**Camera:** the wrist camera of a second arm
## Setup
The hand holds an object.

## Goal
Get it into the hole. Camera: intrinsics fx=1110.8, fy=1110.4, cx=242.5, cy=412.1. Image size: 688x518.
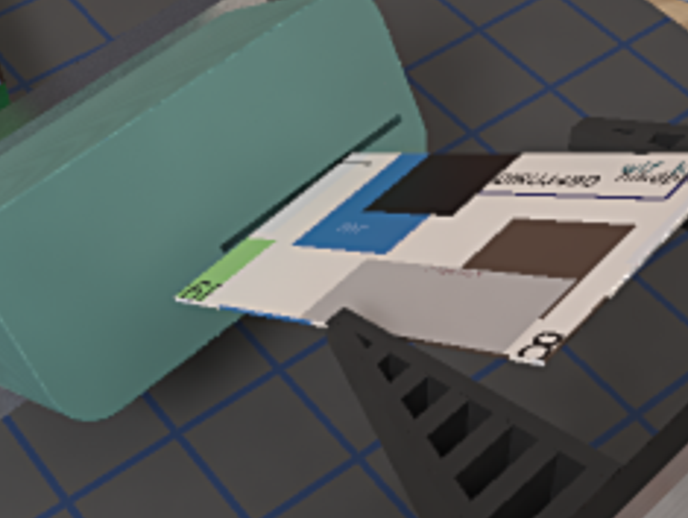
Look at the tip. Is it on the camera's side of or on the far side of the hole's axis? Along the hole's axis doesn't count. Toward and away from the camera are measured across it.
Camera's side
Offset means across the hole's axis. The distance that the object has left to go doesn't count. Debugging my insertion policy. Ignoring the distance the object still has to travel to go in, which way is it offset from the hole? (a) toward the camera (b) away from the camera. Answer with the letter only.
a
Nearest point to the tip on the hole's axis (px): [340, 181]
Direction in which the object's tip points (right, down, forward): [-0.62, -0.18, 0.76]
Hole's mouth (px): [315, 181]
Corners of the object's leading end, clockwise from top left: [178, 292], [348, 156], [349, 160], [180, 296]
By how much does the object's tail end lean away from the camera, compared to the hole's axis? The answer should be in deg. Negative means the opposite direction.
5.6
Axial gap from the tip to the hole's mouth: 9.0 mm
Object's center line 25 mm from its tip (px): [354, 229]
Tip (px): [268, 223]
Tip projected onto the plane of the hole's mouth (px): [244, 221]
